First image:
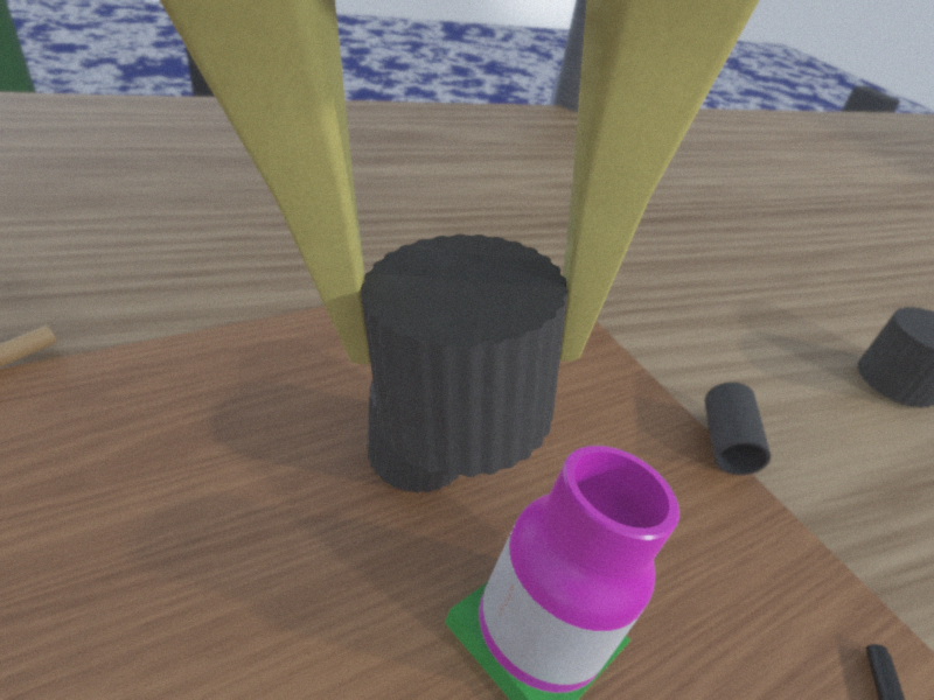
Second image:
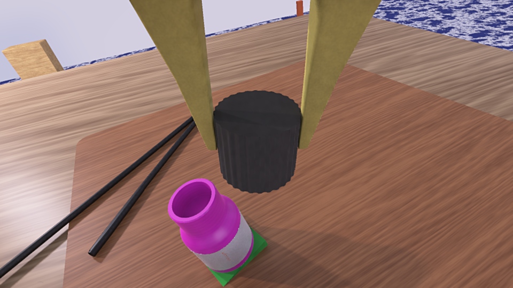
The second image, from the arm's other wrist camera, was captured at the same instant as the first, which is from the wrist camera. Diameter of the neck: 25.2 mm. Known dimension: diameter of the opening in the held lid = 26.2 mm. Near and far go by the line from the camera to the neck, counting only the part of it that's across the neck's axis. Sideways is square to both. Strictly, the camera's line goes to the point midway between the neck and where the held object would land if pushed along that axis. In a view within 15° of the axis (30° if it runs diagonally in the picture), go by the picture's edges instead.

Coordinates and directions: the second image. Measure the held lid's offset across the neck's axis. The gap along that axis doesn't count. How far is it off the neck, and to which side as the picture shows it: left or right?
33.2 mm to the right

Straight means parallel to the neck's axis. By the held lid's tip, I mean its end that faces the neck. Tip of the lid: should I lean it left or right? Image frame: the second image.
Right.
